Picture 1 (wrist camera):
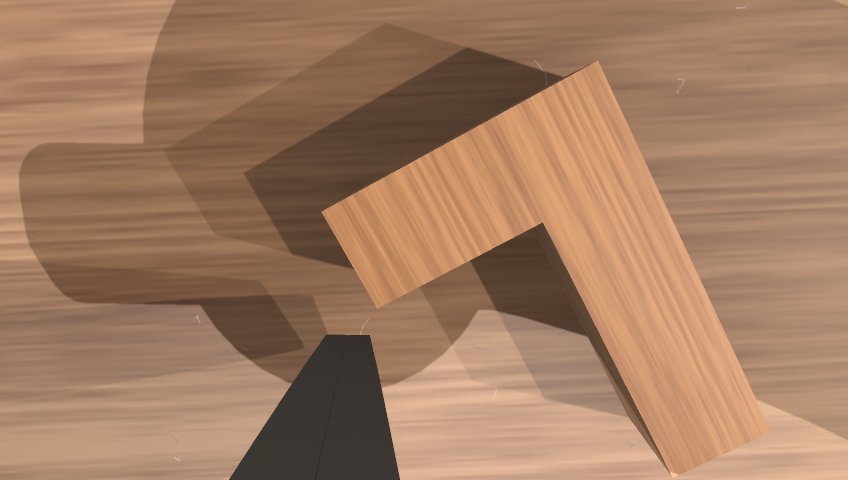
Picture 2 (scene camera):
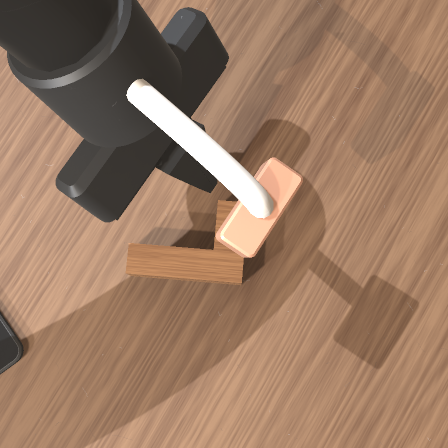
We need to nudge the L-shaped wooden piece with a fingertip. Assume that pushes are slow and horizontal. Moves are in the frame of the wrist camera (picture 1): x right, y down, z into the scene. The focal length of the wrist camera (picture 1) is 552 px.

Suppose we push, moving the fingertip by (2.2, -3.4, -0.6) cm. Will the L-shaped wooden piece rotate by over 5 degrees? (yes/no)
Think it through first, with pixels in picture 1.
The push goes from (351, 357) to (448, 207).
In picture 1, it goes mostly up.
The center of mass is at (560, 250).
The push's line passes left of the center of mass.
Pushing up, left of the center of mass, turns it clockwise.
Answer: yes

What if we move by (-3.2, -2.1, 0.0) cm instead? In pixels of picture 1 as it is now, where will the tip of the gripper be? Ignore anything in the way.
(213, 265)

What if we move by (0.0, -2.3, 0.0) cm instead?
(351, 256)
